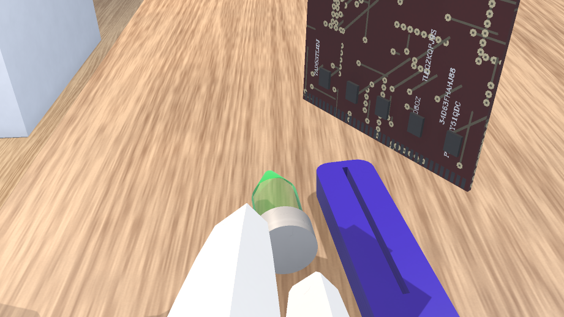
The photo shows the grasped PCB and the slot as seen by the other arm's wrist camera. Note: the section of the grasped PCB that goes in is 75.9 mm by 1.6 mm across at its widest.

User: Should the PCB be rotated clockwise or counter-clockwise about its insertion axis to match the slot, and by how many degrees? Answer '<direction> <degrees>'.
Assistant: clockwise 29
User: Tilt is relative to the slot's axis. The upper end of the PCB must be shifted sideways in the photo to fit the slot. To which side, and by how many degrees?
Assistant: Left, 3°
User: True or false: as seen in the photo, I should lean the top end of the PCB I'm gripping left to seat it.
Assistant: True
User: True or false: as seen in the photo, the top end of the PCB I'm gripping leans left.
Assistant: False
